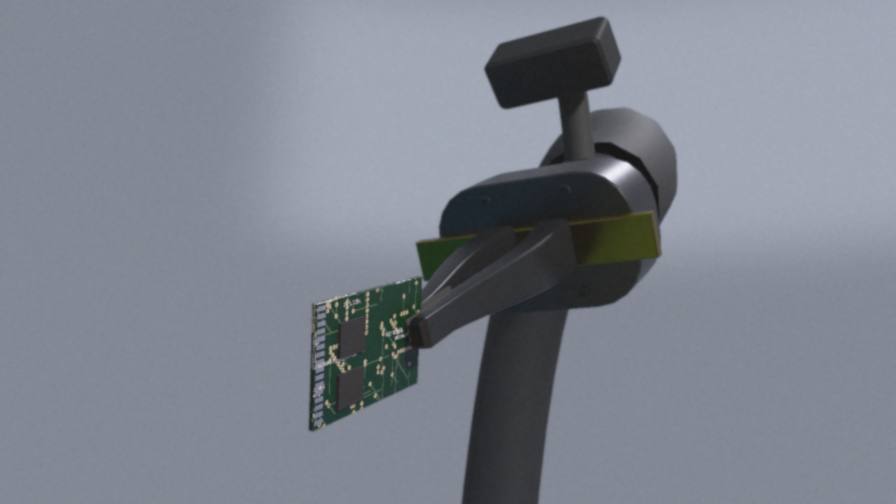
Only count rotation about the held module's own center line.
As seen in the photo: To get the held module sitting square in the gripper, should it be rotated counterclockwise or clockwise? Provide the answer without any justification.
counterclockwise
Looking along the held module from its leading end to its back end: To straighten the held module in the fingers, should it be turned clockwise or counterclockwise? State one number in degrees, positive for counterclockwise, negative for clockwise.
12.2
